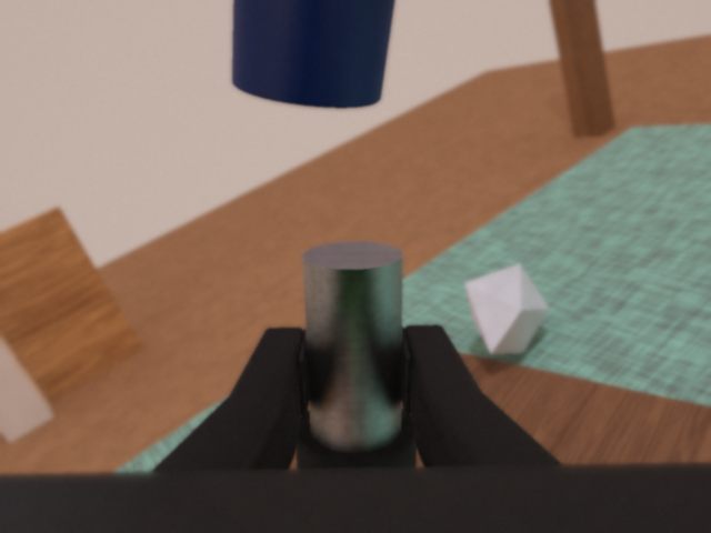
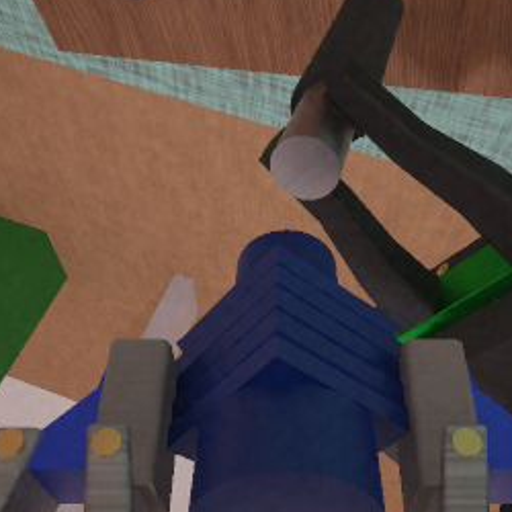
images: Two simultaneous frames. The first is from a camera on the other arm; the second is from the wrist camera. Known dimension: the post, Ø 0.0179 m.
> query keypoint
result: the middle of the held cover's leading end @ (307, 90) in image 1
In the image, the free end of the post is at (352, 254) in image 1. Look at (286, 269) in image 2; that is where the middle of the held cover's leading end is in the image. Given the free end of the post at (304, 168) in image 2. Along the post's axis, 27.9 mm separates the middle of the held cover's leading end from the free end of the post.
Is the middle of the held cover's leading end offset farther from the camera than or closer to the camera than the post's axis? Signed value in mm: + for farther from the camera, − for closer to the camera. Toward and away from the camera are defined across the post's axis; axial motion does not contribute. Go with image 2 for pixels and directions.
+8.9

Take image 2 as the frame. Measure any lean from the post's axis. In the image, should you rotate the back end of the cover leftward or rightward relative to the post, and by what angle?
Leftward, 12.9°

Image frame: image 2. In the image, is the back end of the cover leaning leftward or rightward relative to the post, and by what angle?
Rightward, 12.9°

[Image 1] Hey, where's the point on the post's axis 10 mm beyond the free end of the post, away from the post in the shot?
(351, 198)

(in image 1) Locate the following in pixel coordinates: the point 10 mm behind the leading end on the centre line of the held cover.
(313, 17)

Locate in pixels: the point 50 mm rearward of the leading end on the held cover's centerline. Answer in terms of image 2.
(286, 463)

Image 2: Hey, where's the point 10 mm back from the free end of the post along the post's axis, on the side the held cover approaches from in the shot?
(296, 189)

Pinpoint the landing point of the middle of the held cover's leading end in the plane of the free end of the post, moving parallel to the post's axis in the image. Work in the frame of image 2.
(311, 204)

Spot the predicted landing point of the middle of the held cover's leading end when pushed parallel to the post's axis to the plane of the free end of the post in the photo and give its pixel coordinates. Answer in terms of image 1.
(314, 268)

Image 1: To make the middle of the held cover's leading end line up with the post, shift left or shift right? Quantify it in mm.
Right, 6.6 mm

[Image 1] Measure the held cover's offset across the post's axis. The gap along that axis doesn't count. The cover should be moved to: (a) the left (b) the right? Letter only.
b

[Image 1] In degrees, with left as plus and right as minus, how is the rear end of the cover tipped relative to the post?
-7.6°

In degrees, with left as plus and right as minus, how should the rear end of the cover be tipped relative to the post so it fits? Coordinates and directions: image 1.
+7.6°

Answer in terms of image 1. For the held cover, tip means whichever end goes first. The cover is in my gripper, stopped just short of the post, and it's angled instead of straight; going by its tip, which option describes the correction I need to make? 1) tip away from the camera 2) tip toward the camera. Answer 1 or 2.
2
